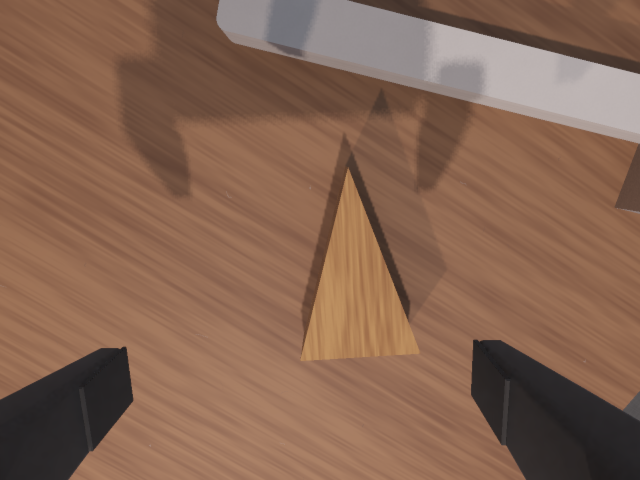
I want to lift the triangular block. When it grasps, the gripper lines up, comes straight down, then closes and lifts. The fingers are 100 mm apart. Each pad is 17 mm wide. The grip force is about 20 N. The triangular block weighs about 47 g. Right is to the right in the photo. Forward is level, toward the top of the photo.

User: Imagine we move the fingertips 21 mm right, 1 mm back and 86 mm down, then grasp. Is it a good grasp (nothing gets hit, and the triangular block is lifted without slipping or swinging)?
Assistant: Yes

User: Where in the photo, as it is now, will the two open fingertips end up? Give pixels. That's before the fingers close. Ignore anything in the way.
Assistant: (253, 288) and (454, 283)

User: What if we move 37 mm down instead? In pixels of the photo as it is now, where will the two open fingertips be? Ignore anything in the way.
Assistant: (176, 323) and (437, 317)

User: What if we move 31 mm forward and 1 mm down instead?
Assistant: (122, 271) and (478, 262)

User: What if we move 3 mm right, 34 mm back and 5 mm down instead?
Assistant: (157, 462) and (468, 457)

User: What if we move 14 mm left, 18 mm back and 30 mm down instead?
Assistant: (134, 377) and (401, 372)

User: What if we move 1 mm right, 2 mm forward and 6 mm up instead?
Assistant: (122, 378) and (481, 371)
